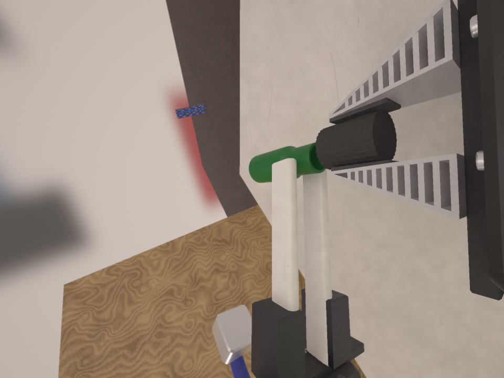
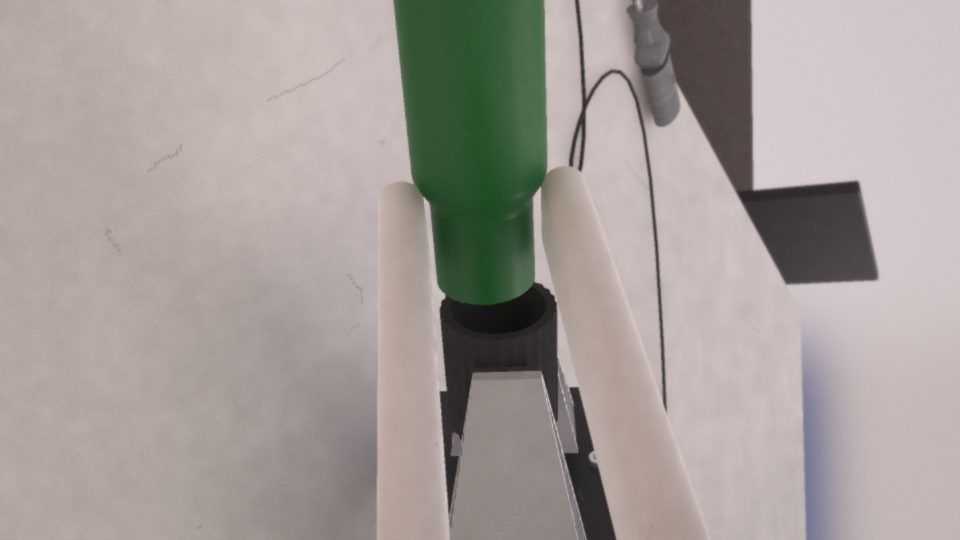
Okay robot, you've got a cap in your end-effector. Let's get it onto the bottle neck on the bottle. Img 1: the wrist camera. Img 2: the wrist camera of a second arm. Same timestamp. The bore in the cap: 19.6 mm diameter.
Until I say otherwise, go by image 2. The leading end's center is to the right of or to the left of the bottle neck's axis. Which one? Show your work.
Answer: Leading end at (498, 305), bottle neck at (486, 278)
Gap along the axis ≈ 8.8 mm
Pushed straight on, it lands at (496, 269)
Its miss has a component of 10.6 px to the right
Scale that way ≈ 5.09 px/mm
Offset = 10.6 / 5.09 = 2.1 mm
Answer: Right
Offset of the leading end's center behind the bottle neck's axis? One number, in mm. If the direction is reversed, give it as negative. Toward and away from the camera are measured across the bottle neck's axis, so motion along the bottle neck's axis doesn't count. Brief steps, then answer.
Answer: Image 2: leading end at (498, 305), bottle neck at (486, 278)
Image 1: leading end at (329, 149), bottle neck at (318, 157)
Let g be the gap along the axis, d the offset away from image 2's camera, and s the offset to the right in image 2
s ≈ 2.1 mm
In image 2 it looks 5.7 mm out along the axis: 0.85 g - 0.53 d = 5.7
In image 1 it looks -3.7 mm across the axis (down is positive): -0.97 d - 0.24 s = -3.7
Solving: g = 8.8 mm, d = 3.3 mm
Answer: 3.3
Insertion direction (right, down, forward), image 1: [-0.54, 0.03, 0.84]
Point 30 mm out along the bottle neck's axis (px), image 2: (493, 398)
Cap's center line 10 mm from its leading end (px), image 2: (500, 345)
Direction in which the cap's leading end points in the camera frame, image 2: [-0.05, -0.85, -0.52]
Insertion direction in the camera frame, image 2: [-0.06, -0.85, -0.52]
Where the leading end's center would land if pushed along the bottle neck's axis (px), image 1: (316, 151)
